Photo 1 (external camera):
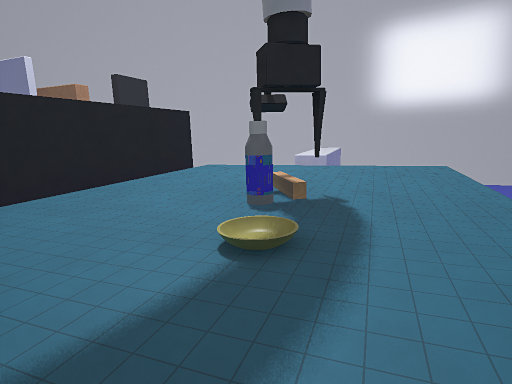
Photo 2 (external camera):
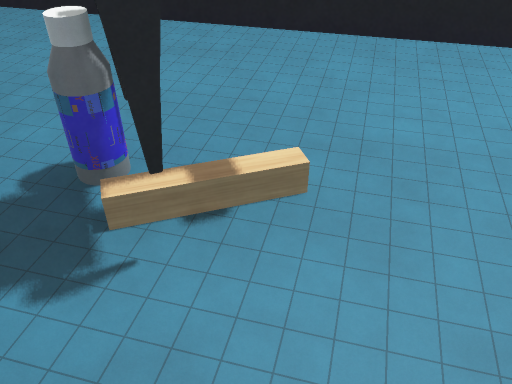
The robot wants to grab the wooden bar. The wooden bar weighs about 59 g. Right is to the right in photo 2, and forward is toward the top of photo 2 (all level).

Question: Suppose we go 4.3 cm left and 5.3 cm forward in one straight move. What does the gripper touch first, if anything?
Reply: The bottle
